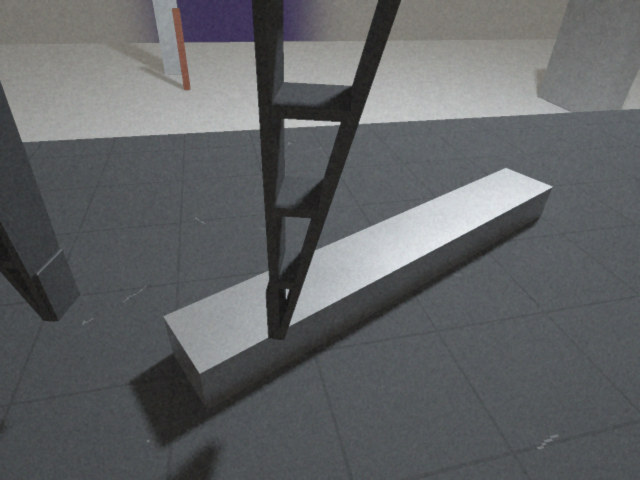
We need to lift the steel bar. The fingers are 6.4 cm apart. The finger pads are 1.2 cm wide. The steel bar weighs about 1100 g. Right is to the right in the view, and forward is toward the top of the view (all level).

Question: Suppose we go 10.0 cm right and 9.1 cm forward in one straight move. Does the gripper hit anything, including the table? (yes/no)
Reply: no
